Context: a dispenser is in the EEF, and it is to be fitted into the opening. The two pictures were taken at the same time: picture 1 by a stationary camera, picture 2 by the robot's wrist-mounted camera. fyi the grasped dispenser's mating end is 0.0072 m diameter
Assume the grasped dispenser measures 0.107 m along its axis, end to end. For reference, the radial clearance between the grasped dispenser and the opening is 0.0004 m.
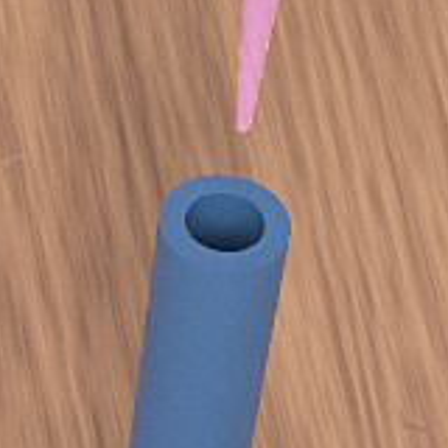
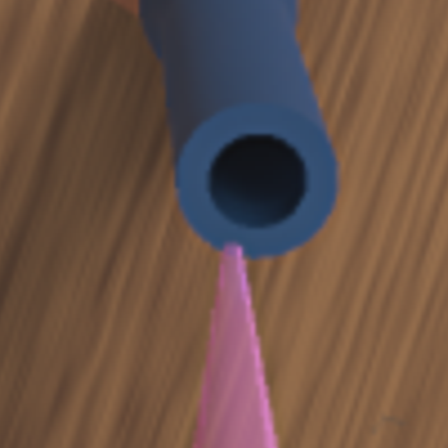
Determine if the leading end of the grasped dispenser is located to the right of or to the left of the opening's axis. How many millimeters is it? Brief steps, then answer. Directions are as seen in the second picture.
Leading end at (232, 251), opening at (257, 181)
Gap along the axis ≈ 9.8 mm
Pushed straight in, it lands at (225, 214)
Its miss has a component of 38.0 px to the left
Scale that way ≈ 12.32 px/mm
Offset = 38.0 / 12.32 = 3.1 mm
Answer: Left, 3.1 mm

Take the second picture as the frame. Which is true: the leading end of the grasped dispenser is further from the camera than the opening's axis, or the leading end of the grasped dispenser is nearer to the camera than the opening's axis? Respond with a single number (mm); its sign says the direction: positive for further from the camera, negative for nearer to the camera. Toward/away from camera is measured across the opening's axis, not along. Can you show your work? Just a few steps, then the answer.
The second picture: leading end at (232, 251), opening at (257, 181)
The first picture: leading end at (242, 127), opening at (225, 222)
Let g be the gap along the axis, d the offset away from the second picture's camera, and s the offset to the right in the second picture
s ≈ -3.1 mm
In the second picture it looks 4.9 mm out along the axis: 0.29 g + 0.96 d + 0.02 s = 4.9
In the first picture it looks 9.5 mm out along the axis: 0.68 g + 0.47 d - 0.56 s = 9.5
Solving: g = 9.9 mm, d = 2.2 mm
Answer: 2.2

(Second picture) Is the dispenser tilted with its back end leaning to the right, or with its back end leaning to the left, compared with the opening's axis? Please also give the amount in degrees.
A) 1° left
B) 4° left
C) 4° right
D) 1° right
B

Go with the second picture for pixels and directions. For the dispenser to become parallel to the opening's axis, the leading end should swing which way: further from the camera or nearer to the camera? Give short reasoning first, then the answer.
Leading end at (232, 251)
30 mm back along its center line: (234, 424)
If it were straight, that would be at (255, 389)
The difference has a component of 30.7 px further from the camera
At about 13.96 px/mm, that's 30.7 / 13.96 = 2.2 mm
Its back end leans asin(2.2 / 30) = 4° that way, so its leading end points nearer to the camera
Answer: Further
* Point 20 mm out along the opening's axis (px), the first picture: (247, 79)
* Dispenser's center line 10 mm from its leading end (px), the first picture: (253, 47)
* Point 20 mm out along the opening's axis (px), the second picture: (274, 257)
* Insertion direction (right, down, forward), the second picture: [-0.13, -0.27, 0.95]
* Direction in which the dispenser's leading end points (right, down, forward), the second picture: [-0.09, -0.35, 0.93]
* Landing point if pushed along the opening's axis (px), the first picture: (232, 195)
